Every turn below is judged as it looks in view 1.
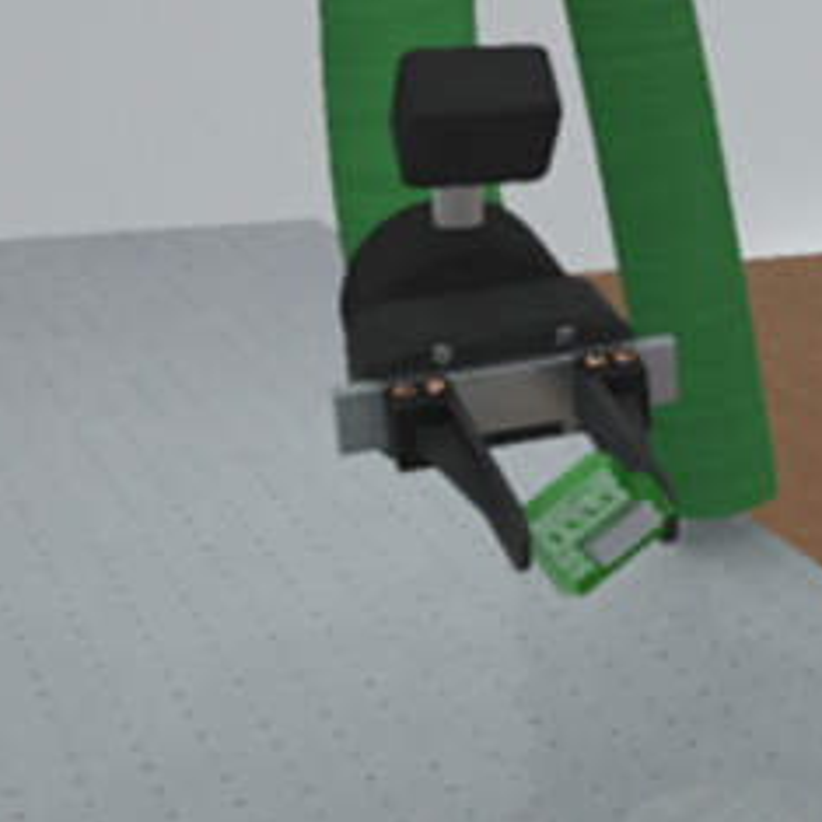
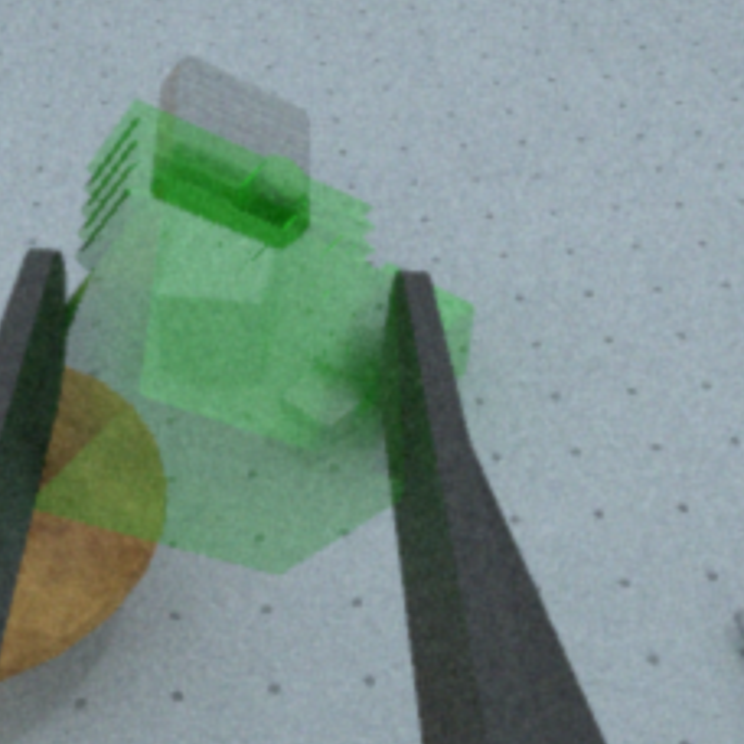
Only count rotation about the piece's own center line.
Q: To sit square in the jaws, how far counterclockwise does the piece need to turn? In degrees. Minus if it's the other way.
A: -28
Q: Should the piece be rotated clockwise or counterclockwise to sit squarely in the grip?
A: clockwise
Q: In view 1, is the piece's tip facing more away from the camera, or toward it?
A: toward
